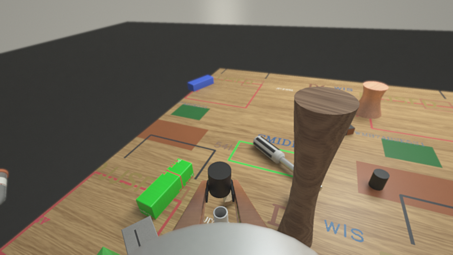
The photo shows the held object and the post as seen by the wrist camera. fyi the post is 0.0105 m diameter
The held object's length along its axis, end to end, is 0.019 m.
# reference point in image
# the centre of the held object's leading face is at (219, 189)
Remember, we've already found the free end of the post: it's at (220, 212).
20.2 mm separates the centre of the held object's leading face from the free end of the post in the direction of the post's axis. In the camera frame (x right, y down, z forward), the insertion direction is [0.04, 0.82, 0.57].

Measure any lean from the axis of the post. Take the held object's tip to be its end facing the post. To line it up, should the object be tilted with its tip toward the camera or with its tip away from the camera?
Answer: Tilt it 4.2° with its tip toward the camera.
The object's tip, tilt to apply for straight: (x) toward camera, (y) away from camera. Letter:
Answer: x
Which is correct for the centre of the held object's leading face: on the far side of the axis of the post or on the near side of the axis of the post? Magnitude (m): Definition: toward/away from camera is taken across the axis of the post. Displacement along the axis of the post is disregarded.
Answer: 0.003 m to the far side
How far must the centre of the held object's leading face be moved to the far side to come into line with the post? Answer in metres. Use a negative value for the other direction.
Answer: -0.003
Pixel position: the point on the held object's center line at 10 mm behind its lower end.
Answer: (219, 179)
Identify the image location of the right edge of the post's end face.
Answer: (227, 211)
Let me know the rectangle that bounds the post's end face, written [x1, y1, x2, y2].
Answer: [213, 206, 227, 218]
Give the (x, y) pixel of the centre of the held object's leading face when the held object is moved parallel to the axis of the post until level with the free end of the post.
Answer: (221, 208)
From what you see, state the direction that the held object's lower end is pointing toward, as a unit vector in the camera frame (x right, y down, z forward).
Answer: [-0.01, 0.78, 0.62]
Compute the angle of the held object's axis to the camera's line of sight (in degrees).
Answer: 36.9
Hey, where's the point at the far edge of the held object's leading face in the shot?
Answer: (219, 180)
